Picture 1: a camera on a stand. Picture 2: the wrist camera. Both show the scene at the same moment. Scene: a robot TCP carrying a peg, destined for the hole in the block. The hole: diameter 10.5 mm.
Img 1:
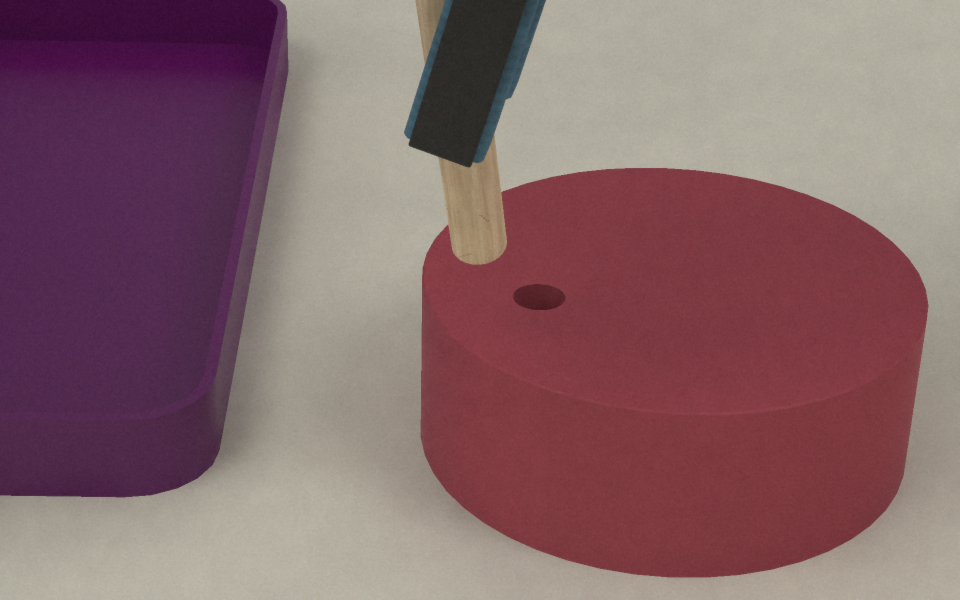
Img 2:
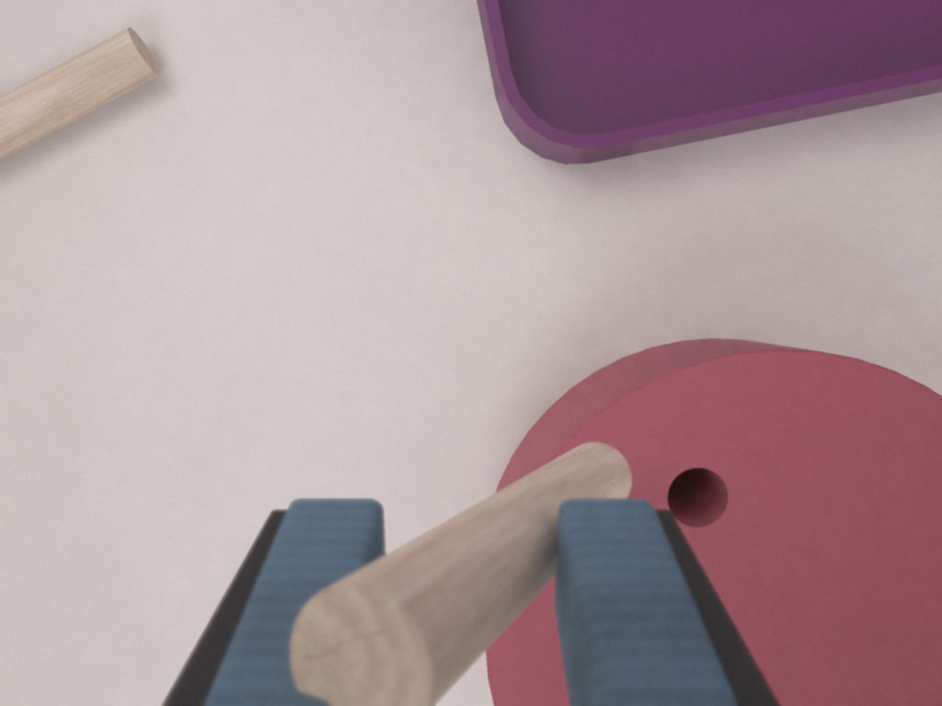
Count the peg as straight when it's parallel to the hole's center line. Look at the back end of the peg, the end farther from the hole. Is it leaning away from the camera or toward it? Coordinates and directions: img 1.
Toward it

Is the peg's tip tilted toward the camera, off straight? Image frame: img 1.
No.
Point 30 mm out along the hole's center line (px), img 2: x=762, y=554
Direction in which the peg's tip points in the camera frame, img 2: [0.37, -0.03, 0.93]
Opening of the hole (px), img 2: x=697, y=497

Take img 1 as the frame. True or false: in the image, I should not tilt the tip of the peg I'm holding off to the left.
False

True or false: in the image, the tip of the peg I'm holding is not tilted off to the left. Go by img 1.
True
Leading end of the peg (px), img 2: x=595, y=477
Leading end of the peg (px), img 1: x=479, y=243
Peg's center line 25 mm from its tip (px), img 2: x=547, y=516
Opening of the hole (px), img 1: x=539, y=296
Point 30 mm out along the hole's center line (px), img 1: x=544, y=160

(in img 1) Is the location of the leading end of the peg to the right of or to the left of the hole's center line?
Left

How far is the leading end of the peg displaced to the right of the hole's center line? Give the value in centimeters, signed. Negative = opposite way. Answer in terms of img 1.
-1.18
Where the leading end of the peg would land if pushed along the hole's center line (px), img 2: x=575, y=448

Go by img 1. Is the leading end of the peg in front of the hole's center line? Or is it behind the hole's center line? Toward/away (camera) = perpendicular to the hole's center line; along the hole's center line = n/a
In front

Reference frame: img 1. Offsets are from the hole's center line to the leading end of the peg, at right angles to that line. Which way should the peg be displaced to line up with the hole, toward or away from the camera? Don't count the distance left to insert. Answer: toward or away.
away
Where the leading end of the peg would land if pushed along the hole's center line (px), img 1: x=476, y=345

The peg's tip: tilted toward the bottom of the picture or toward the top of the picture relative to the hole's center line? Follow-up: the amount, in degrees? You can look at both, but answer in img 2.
2 deg down

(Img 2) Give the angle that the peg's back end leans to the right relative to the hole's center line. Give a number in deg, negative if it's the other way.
-22
